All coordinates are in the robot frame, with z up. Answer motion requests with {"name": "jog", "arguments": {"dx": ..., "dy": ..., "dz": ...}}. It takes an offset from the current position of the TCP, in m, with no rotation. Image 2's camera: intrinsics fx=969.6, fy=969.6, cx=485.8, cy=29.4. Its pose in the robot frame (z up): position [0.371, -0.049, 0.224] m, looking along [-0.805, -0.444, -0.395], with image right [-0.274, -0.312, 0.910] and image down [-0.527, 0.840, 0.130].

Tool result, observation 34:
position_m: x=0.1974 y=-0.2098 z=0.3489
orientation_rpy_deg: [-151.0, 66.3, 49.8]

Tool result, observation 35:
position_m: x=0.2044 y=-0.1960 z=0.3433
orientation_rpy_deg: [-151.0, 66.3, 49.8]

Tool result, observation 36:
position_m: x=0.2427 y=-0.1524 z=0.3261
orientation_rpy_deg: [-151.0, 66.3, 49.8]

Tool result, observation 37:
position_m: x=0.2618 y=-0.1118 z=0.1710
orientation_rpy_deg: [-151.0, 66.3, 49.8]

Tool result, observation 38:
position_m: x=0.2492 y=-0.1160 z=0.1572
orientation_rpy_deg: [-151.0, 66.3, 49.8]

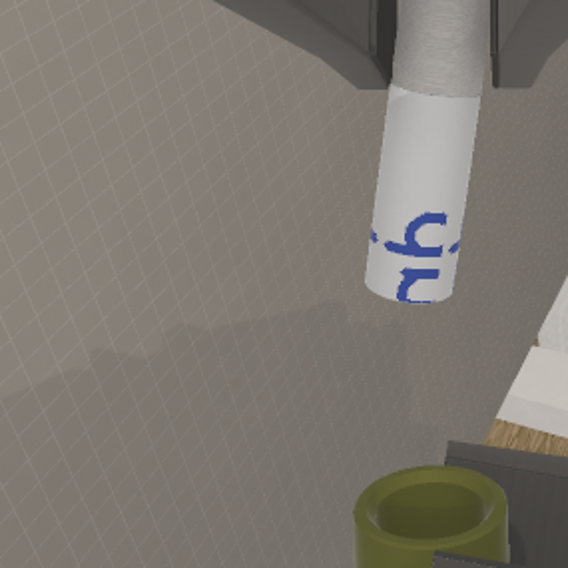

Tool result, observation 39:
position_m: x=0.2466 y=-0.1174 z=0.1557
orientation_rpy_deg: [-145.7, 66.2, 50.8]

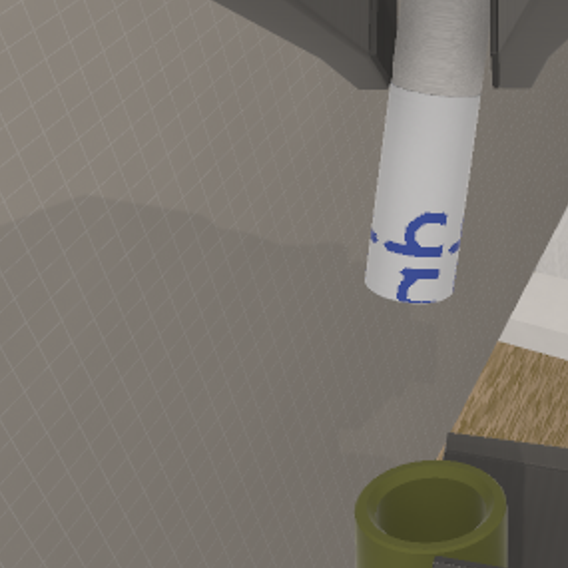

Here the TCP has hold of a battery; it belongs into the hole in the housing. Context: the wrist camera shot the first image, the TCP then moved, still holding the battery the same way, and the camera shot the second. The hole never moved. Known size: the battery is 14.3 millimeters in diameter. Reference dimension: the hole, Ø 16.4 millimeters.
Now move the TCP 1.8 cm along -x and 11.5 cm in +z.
{"name": "jog", "arguments": {"dx": -0.0180, "dy": 0.0000, "dz": 0.1150}}
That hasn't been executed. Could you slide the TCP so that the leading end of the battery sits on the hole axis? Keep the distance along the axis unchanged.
{"name": "jog", "arguments": {"dx": 0.0097, "dy": 0.0068, "dz": 0.0094}}
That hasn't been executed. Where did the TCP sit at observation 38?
x=0.2492 y=-0.1160 z=0.1572
